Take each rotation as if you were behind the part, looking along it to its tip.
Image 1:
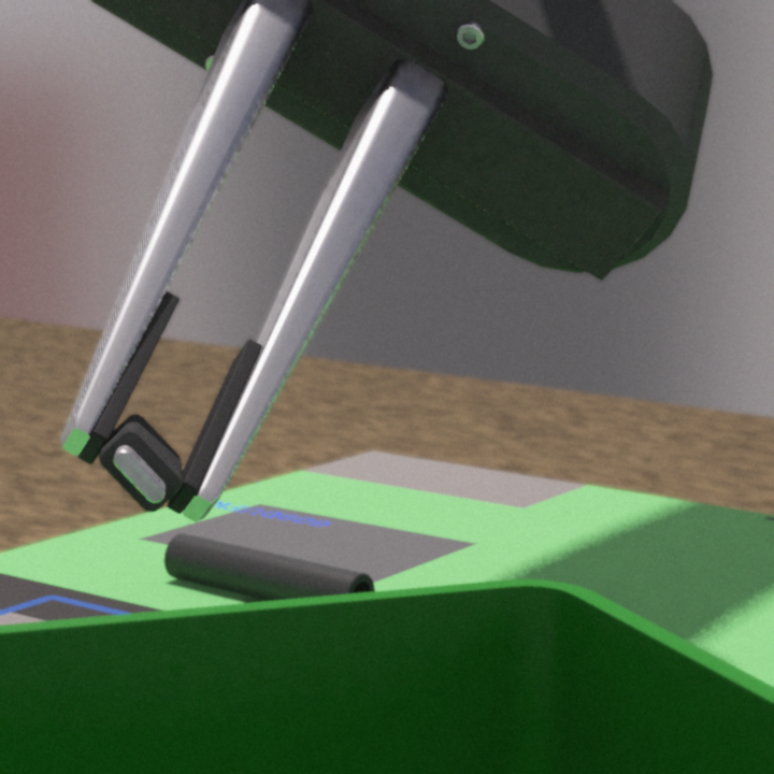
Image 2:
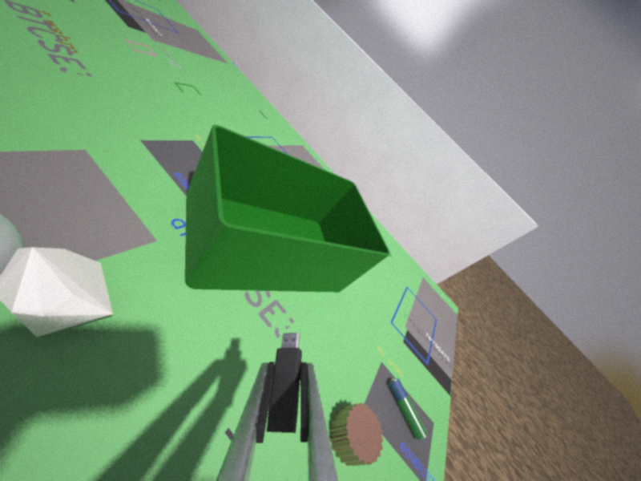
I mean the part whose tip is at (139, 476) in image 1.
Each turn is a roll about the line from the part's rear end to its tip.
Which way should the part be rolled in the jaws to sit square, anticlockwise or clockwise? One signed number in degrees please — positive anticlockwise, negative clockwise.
-17
